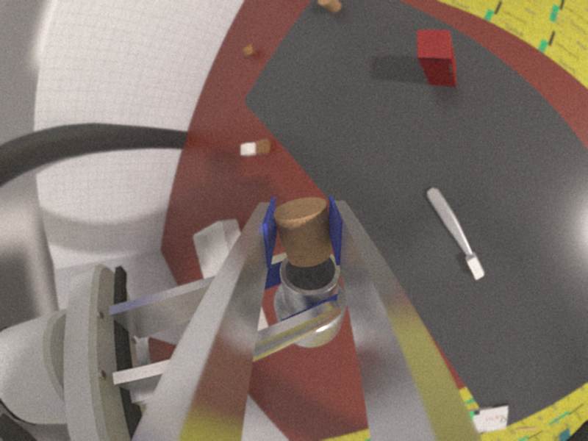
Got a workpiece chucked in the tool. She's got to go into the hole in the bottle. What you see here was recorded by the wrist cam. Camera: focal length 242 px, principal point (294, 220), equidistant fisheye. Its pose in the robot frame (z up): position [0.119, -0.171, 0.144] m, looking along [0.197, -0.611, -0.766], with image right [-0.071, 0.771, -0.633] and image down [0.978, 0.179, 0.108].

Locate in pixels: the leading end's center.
(309, 253)
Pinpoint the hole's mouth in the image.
(310, 269)
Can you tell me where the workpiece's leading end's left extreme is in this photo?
(288, 257)
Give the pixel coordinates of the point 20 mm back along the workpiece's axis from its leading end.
(301, 217)
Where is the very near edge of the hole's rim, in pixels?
(310, 290)
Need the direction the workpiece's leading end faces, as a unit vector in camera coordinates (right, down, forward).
[0.22, 0.90, 0.38]
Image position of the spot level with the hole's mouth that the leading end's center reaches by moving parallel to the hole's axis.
(309, 259)
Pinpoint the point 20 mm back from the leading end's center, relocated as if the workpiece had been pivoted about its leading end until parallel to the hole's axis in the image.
(309, 224)
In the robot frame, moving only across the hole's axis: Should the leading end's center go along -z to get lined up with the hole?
no
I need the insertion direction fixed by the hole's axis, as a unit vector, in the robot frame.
[0.84, -0.24, -0.48]
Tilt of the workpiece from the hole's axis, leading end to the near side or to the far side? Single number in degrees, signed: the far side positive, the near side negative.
-19
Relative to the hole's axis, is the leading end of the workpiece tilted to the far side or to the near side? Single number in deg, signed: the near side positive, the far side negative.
19
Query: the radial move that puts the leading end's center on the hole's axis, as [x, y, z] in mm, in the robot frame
[3.2, 3.5, 3.9]
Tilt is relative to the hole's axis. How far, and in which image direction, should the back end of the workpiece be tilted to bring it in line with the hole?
10° to the right
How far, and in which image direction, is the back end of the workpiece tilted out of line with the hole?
10° to the left
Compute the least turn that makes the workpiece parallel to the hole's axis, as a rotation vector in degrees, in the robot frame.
[-7, 10, -18]
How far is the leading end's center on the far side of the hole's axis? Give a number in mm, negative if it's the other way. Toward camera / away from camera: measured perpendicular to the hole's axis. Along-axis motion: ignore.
6
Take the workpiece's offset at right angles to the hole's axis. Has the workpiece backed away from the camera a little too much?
Yes
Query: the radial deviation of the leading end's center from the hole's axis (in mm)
6 mm
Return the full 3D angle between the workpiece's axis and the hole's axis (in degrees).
22 deg
